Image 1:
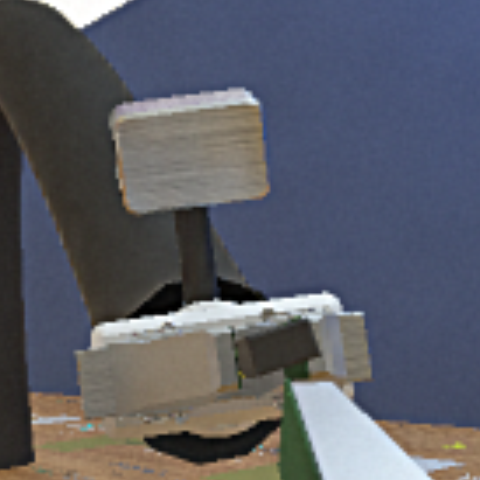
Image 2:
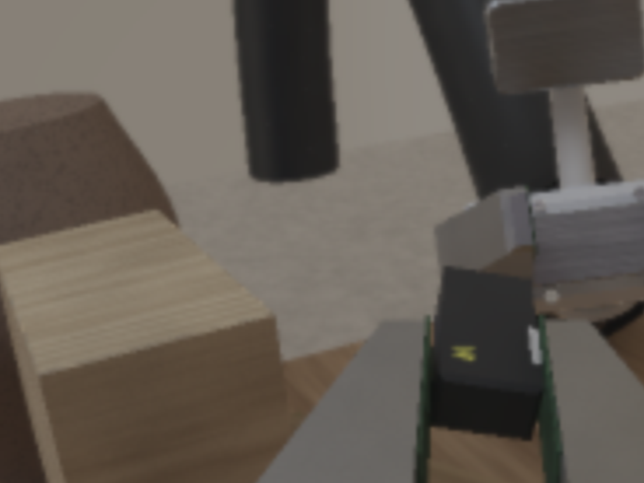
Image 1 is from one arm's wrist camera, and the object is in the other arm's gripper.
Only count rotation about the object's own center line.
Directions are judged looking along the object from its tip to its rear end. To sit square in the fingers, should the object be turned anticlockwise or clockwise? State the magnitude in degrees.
clockwise, 10°
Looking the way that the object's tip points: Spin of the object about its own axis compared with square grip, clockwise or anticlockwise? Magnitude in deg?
clockwise, 10°
